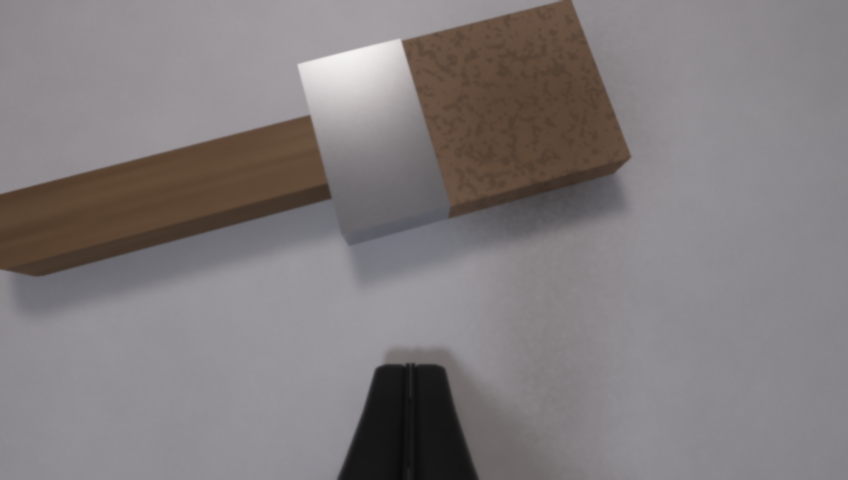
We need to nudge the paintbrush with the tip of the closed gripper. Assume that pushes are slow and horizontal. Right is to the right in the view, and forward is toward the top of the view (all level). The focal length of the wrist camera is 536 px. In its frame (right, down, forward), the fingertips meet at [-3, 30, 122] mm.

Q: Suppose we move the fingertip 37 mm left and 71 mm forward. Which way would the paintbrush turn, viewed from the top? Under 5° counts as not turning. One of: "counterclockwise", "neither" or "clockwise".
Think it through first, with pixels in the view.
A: The push goes from [410, 370] to [266, 84].
In the view, it goes mostly up.
The center of mass is at [352, 149].
The push's line passes left of the center of mass.
Pushing up, left of the center of mass, turns it clockwise.
Answer: clockwise
